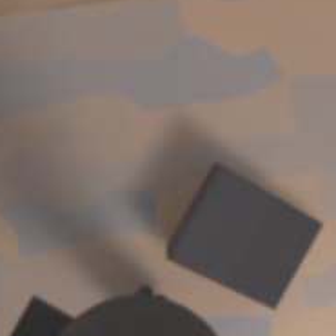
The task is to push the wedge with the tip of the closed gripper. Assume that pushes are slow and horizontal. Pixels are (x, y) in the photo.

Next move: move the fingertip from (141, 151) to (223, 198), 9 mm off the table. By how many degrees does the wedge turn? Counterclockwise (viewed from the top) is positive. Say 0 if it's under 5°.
-10
